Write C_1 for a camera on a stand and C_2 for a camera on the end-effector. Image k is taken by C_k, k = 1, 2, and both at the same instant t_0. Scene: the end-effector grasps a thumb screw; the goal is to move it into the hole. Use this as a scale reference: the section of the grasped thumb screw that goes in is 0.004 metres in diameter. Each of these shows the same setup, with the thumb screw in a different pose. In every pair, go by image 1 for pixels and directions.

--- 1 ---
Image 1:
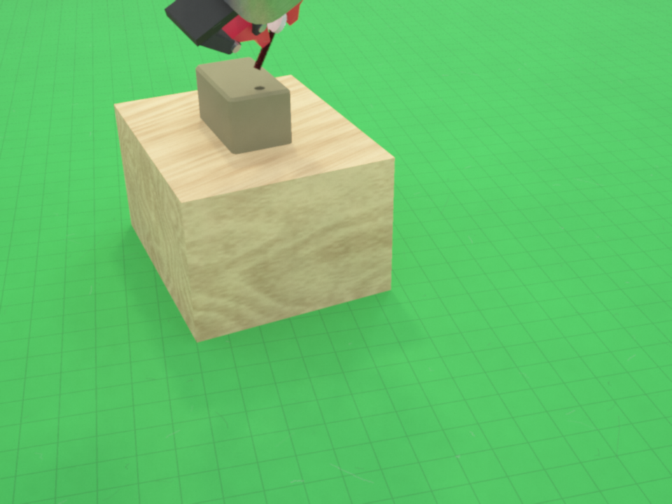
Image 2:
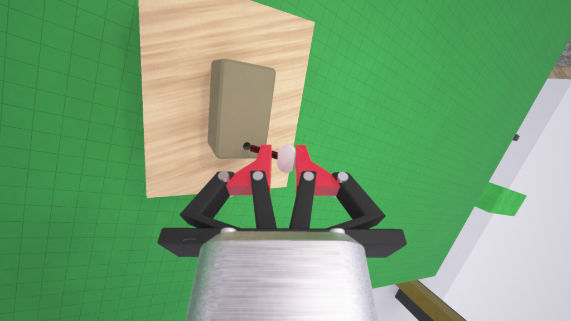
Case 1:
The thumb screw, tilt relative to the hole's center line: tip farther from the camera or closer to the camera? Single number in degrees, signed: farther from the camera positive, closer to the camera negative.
-13
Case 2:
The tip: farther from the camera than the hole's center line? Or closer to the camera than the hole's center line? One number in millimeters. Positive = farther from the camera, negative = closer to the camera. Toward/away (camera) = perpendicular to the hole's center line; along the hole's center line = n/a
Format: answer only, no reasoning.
+2
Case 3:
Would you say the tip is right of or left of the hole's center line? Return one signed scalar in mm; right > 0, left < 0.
-1
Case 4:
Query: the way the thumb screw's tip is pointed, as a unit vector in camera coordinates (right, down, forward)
[-0.41, 0.88, 0.24]

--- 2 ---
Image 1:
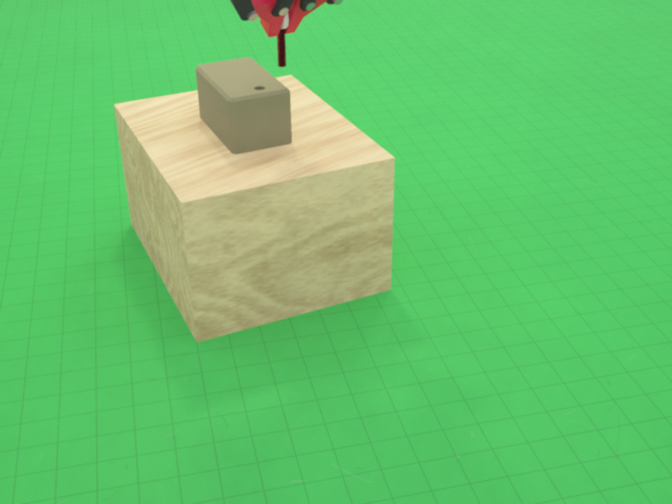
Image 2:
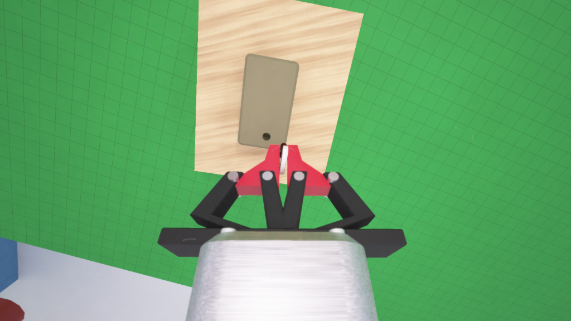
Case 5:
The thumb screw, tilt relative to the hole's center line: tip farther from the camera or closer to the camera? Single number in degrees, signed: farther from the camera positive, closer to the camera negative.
+1
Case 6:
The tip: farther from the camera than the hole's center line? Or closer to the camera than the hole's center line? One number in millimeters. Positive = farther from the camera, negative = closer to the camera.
+3
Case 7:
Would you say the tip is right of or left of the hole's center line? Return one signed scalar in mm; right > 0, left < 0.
+11
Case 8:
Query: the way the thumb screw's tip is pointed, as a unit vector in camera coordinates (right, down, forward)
[0.00, 0.85, 0.52]

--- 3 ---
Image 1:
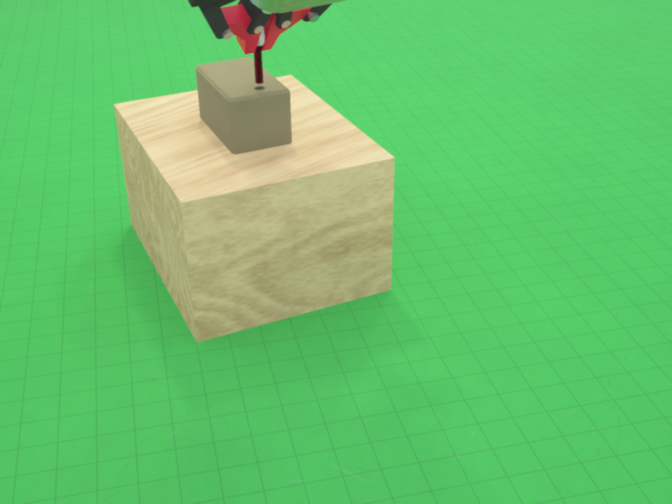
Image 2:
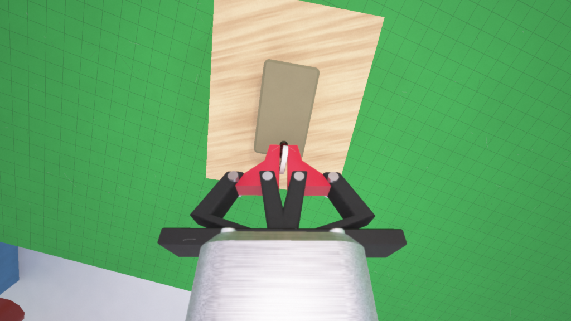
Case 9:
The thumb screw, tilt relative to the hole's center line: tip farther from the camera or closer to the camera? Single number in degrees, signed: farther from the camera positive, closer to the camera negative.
0
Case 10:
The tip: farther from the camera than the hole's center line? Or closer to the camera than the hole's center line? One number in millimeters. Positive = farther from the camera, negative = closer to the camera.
0
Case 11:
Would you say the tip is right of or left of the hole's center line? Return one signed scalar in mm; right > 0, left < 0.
0
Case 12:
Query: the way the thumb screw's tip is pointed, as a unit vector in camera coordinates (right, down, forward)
[0.01, 0.86, 0.51]

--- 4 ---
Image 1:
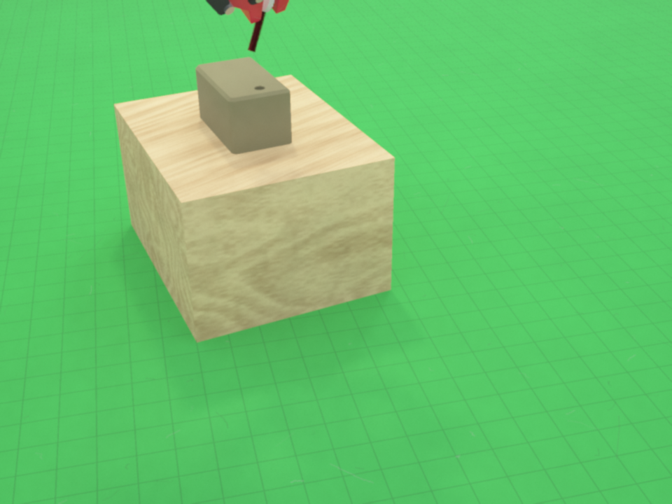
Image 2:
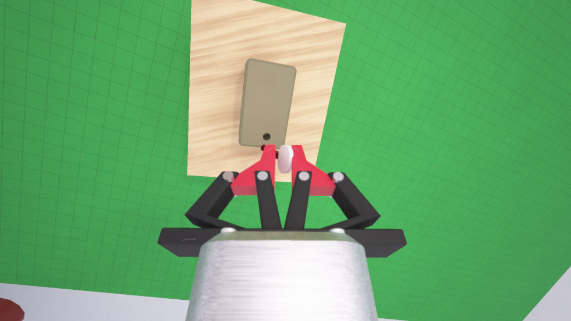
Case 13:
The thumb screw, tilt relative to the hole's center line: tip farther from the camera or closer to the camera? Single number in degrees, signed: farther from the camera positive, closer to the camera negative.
-11
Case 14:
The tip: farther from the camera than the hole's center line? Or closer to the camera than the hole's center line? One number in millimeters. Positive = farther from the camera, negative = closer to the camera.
-3
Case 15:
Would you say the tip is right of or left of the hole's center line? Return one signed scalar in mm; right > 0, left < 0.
-3
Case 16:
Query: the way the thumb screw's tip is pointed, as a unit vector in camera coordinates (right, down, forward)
[-0.30, 0.91, 0.30]

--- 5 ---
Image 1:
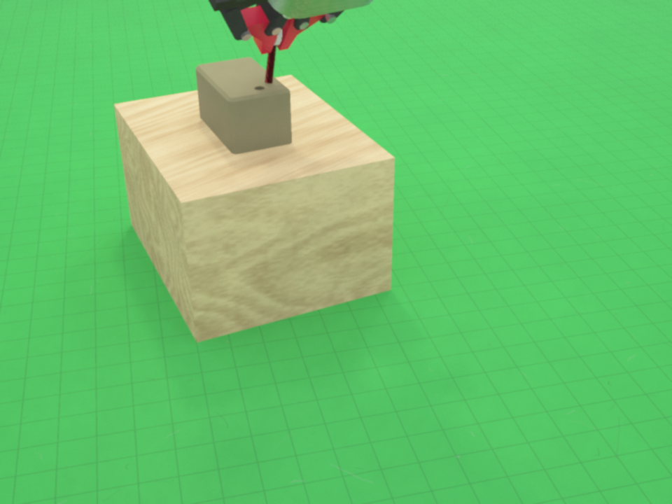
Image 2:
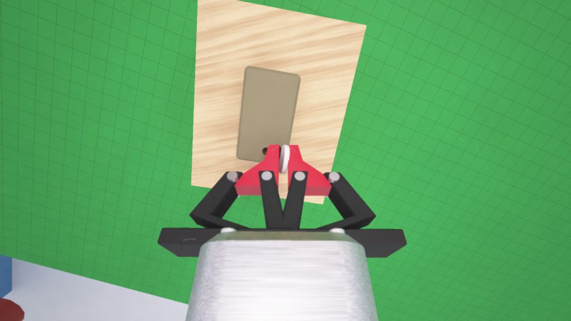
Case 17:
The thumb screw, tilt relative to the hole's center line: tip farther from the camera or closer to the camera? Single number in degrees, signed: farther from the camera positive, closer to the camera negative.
-6
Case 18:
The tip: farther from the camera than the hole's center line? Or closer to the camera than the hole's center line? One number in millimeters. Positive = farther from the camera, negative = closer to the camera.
+5
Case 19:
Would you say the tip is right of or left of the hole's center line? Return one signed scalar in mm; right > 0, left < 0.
+4
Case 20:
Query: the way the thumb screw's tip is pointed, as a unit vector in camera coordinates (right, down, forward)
[-0.14, 0.90, 0.41]

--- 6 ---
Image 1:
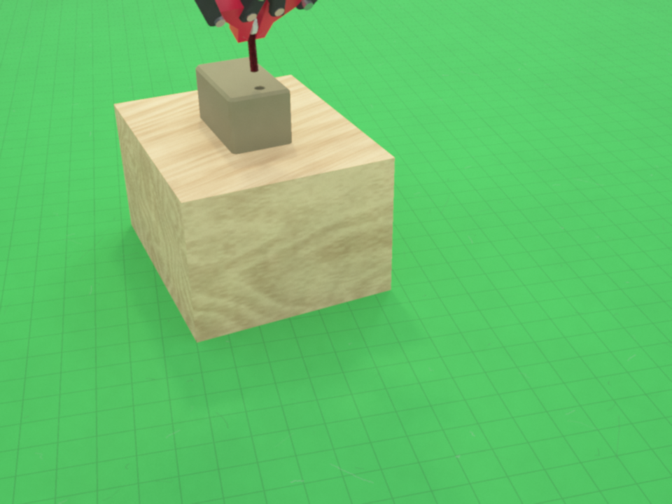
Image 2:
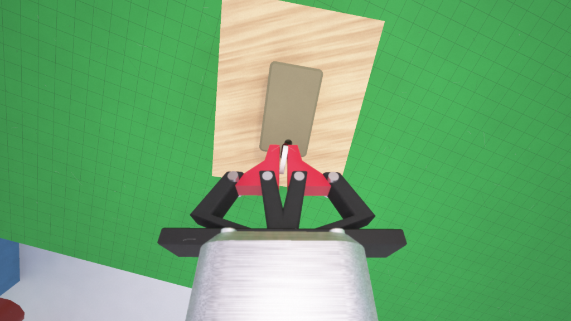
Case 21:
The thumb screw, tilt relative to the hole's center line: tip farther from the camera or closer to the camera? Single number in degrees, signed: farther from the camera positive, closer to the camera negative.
+1
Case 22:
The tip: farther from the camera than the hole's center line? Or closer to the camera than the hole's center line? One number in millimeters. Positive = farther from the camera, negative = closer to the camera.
0
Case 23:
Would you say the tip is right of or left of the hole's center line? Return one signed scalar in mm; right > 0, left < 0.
-2
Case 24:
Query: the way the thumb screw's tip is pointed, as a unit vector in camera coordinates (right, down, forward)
[0.04, 0.84, 0.54]
